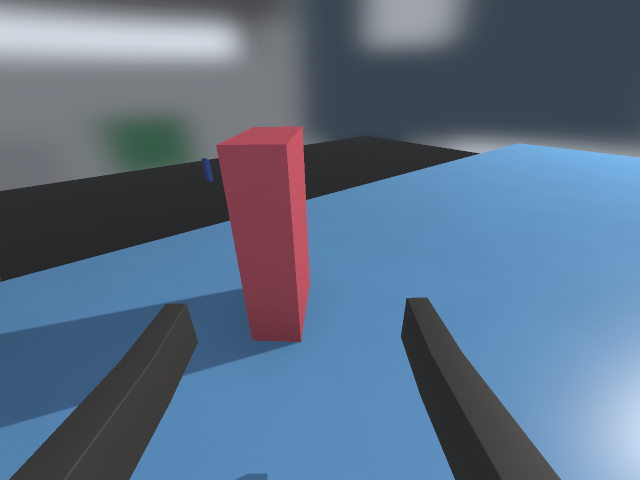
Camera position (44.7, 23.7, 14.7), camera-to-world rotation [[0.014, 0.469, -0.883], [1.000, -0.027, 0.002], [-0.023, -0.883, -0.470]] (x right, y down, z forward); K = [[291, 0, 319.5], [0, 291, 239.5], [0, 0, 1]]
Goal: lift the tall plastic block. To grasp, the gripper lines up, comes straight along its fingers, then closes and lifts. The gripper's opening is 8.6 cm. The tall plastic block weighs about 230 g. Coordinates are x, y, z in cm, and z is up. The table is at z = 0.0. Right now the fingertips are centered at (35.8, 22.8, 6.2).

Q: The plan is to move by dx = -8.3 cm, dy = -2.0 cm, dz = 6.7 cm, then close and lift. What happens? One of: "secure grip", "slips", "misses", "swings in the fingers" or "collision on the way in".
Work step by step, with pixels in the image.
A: Open fingertips: (184, 126) and (339, 122)
Their height above the table: 12.8 cm
Way in: clear.
The fingers overlap it by 3.7 cm from their tips.
Width at the pads: 3.3 cm
Once gripped, the pads press on it head-on.
Weight: about 230 g
Center of mass: (276, 234)
The pads can hold that.
Answer: secure grip

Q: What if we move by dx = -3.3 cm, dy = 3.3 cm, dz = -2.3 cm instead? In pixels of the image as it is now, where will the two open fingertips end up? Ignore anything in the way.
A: (285, 310) and (443, 306)

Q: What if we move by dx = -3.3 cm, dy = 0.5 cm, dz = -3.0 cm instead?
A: (236, 320) and (391, 316)
